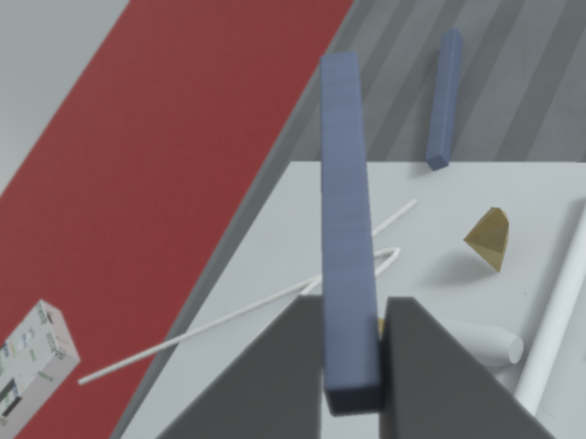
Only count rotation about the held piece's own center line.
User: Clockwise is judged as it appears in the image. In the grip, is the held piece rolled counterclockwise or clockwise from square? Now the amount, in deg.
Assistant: Counterclockwise, 10°
